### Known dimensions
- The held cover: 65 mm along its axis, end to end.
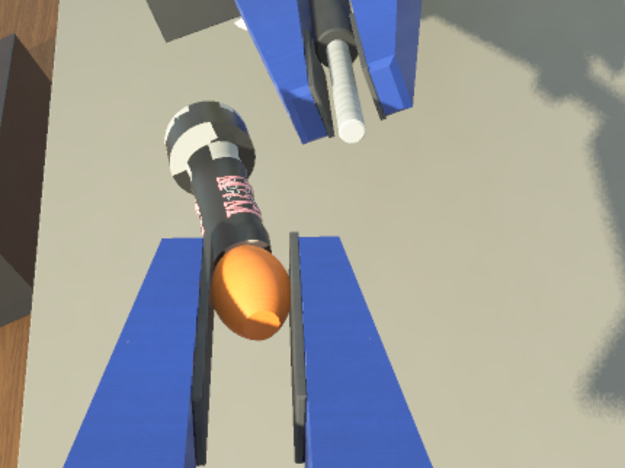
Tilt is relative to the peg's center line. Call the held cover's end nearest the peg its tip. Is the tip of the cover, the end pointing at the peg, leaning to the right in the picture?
No

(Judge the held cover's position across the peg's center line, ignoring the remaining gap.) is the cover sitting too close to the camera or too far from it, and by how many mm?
too close to the camera, 1.2 mm

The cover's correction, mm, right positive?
30.9 mm

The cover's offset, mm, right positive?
-30.9 mm

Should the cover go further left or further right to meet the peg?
right
